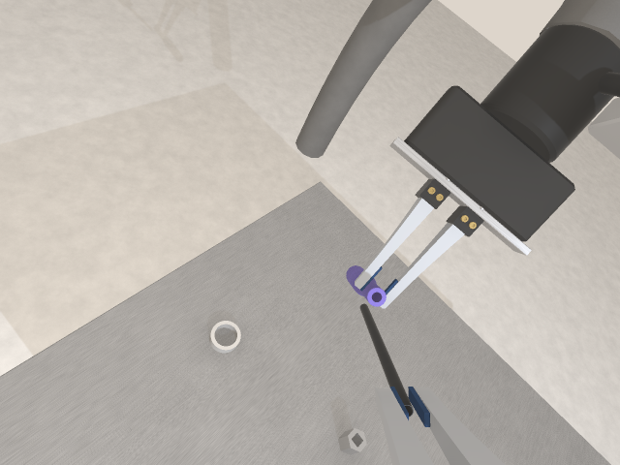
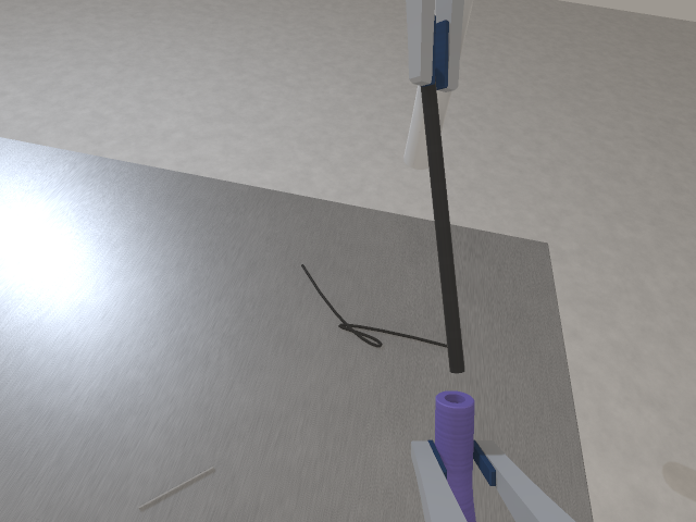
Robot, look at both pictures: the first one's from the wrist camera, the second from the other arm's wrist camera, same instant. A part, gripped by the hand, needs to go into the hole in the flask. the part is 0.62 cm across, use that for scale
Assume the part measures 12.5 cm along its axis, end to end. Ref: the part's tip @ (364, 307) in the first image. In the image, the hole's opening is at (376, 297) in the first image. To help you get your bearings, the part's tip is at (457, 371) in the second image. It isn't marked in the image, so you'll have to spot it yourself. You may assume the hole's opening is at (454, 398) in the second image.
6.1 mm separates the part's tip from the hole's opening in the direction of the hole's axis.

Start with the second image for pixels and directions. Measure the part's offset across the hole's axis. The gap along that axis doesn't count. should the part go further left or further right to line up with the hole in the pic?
further left
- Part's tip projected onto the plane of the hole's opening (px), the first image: (362, 306)
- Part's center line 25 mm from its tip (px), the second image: (451, 310)
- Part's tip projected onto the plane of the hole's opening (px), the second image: (457, 385)

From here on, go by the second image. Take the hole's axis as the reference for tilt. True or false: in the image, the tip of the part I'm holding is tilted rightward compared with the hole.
True

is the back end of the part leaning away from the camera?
yes

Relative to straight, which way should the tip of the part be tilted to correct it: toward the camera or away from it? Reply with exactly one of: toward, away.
away

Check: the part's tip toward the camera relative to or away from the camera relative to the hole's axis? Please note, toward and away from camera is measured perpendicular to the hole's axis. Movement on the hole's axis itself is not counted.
Away

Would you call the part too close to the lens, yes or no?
No
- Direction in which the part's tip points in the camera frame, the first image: [-0.01, -0.16, 0.99]
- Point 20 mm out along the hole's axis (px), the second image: (456, 348)
